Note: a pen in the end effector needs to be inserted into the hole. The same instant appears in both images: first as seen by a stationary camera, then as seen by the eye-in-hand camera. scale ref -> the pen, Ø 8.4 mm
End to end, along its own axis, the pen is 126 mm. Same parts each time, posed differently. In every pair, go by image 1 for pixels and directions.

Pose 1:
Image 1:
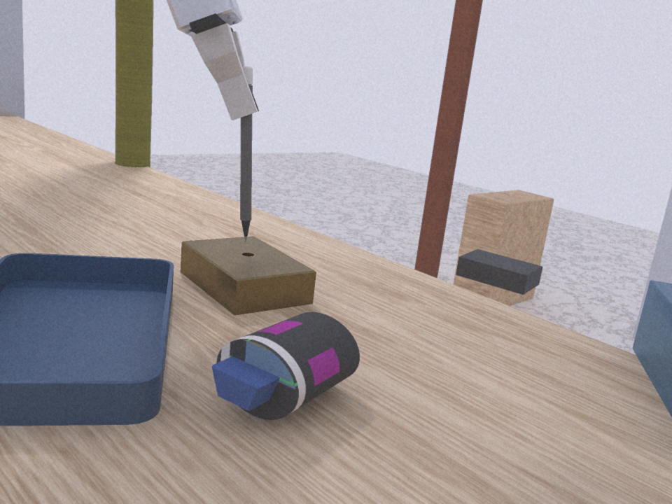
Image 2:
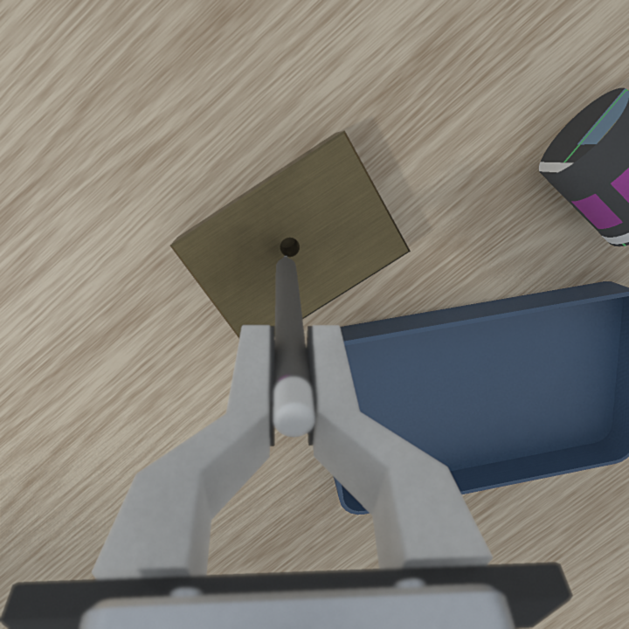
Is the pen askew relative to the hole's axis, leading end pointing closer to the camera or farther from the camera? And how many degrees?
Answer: 3.3° closer

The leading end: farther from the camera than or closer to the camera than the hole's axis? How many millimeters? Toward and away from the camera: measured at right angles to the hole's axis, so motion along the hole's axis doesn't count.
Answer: 3 mm farther

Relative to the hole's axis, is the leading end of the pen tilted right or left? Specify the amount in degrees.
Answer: 3.9° right

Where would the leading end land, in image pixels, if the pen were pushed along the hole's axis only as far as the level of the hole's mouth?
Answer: (244, 253)

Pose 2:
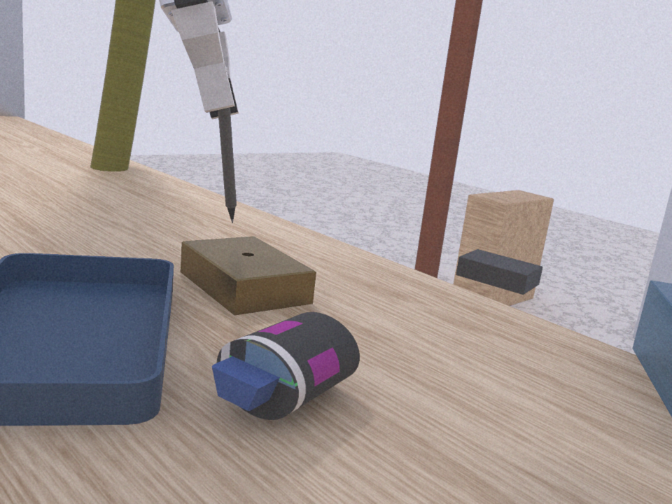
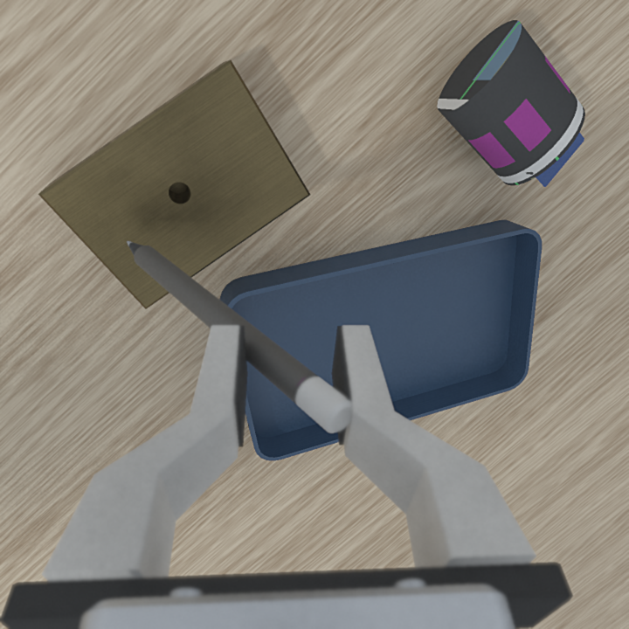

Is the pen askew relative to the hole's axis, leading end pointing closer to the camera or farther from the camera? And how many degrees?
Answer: 22.6° farther

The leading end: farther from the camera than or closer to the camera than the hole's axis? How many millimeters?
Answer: 23 mm farther

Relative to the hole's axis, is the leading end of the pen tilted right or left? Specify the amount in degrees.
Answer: 6.2° right

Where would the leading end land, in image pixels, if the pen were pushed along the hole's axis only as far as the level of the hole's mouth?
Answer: (230, 244)

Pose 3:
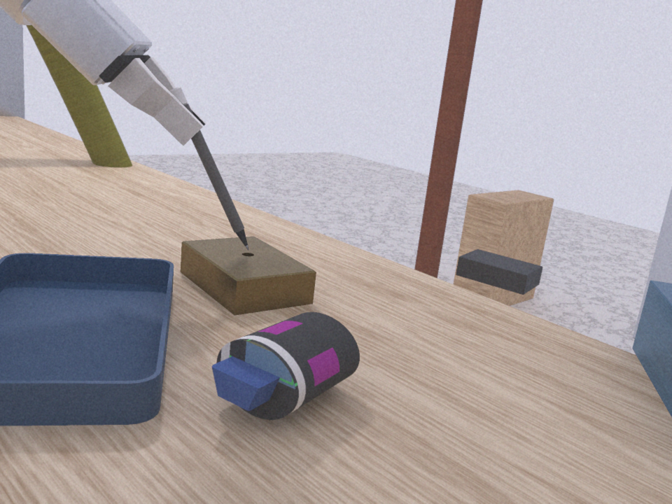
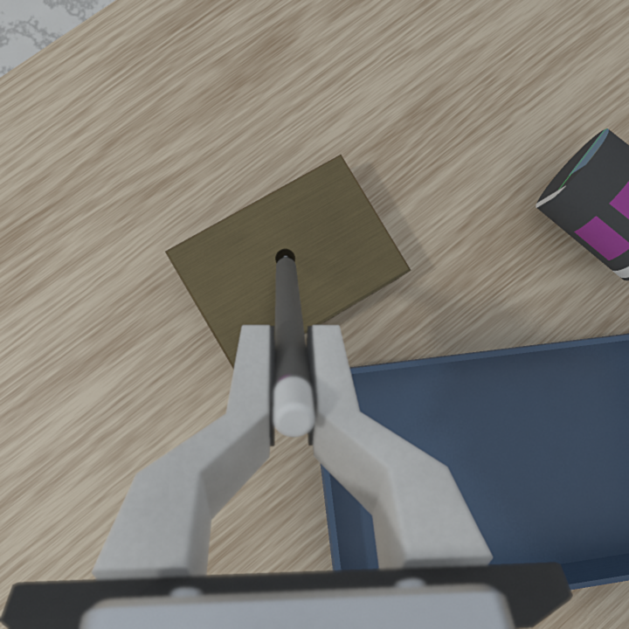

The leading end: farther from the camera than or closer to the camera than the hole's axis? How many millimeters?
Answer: 0 mm

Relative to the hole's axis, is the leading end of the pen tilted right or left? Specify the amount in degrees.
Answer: 27.7° right

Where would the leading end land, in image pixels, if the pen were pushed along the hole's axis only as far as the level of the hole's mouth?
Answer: (248, 254)

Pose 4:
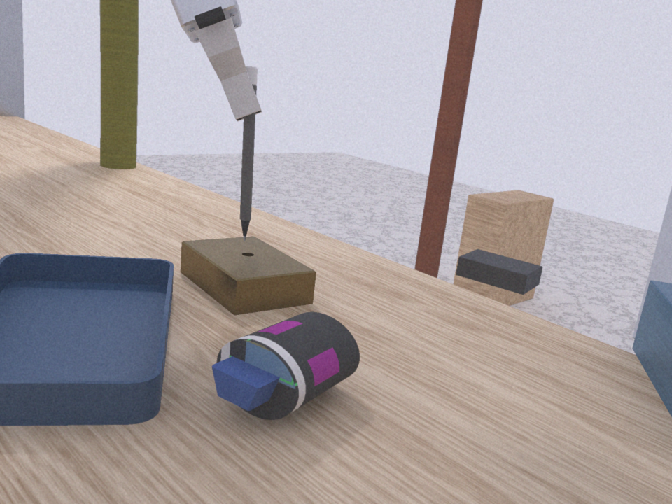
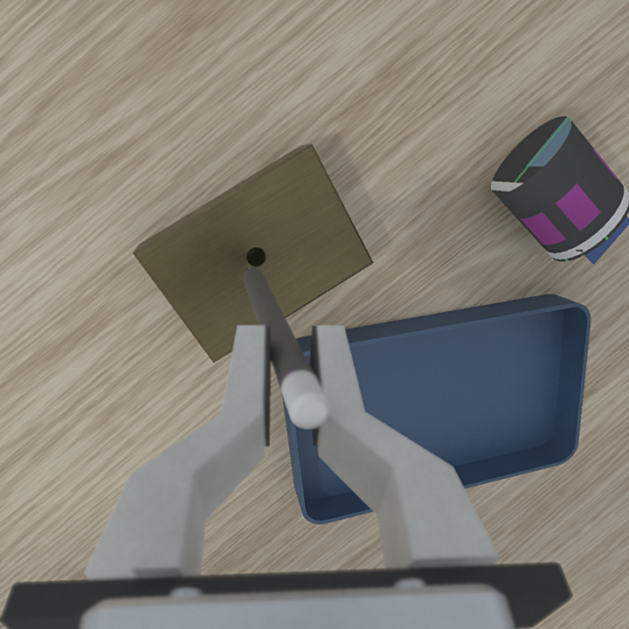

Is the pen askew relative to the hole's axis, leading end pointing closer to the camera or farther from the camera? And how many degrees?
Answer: 0.4° closer

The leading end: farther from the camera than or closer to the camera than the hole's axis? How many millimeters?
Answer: 4 mm farther

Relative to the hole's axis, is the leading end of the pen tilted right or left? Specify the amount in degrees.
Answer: 1.9° right

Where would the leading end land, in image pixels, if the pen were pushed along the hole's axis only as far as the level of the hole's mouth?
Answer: (243, 252)

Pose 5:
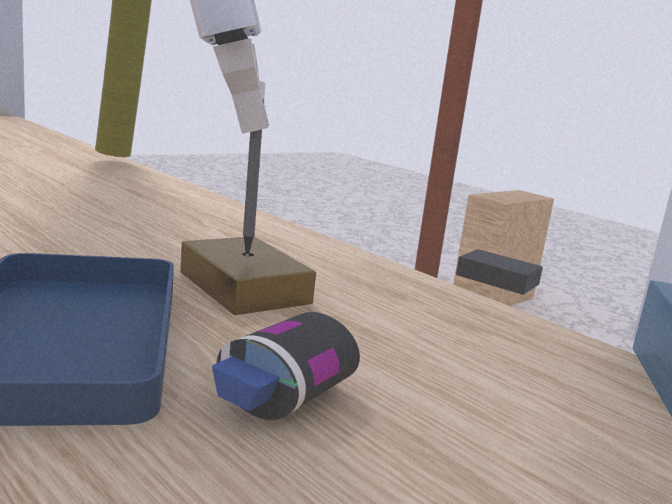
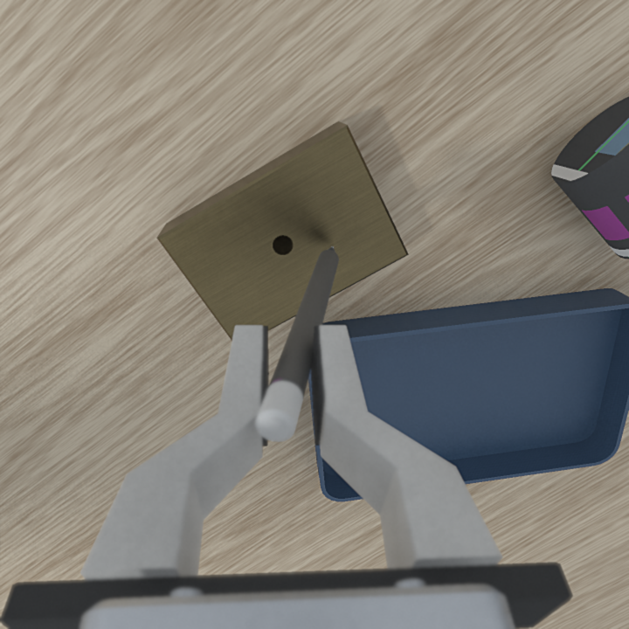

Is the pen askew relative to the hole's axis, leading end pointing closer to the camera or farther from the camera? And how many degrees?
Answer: 13.7° closer

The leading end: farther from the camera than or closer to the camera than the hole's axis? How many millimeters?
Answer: 22 mm closer

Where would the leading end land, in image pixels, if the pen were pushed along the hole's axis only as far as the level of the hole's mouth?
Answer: (246, 263)
